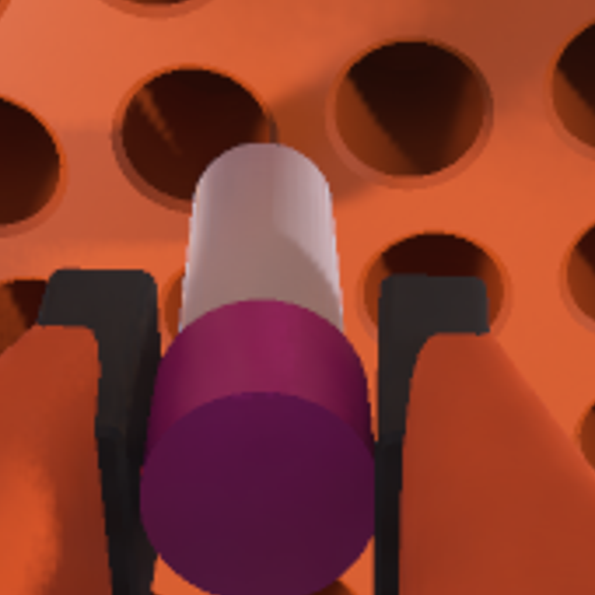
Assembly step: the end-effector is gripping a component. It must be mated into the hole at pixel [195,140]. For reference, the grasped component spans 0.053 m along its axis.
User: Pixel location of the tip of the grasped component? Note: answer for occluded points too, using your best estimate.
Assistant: (262, 205)
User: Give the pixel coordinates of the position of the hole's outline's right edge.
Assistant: (268, 152)
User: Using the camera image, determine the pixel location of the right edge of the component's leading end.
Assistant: (324, 214)
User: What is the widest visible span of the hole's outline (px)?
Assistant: 150 px
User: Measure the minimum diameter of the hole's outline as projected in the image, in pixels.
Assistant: 132 px
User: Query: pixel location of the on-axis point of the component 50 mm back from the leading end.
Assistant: (260, 477)
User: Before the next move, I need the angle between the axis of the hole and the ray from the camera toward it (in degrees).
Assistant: 28 degrees
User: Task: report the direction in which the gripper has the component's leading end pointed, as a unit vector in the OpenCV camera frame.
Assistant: [-0.05, -0.42, 0.90]
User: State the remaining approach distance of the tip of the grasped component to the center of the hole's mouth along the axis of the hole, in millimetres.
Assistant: 6.8 mm
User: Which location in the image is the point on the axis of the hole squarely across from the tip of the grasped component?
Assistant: (188, 177)
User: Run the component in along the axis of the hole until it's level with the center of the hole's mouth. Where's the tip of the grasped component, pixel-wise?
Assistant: (267, 168)
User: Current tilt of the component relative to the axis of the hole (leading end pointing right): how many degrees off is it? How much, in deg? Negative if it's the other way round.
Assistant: -1
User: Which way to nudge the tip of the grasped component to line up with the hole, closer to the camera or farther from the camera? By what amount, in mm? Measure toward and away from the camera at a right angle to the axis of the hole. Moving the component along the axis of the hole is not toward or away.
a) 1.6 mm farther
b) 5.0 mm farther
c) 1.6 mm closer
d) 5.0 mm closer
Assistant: c
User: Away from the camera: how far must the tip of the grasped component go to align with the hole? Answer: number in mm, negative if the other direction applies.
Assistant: -1.6
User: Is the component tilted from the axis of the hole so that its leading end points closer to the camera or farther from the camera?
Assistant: Farther
